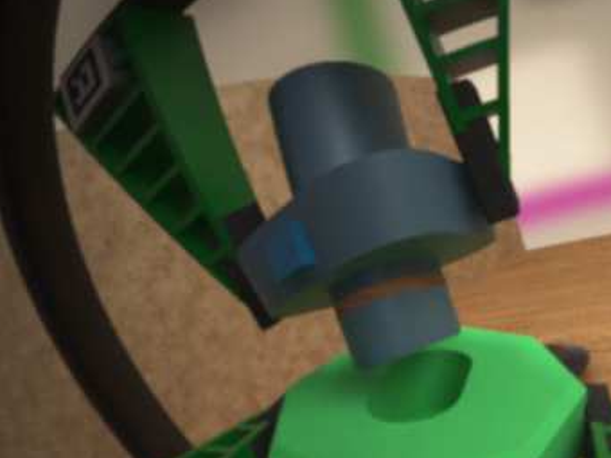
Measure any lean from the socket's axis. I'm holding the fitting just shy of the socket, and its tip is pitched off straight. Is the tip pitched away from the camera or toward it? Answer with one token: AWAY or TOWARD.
TOWARD
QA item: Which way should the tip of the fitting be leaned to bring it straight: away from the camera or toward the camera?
The tip should be leaned 22° away from the camera.
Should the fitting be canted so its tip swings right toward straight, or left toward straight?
Left
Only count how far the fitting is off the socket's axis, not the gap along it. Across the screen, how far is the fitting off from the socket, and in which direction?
0.9 mm to the left
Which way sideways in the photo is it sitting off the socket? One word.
left
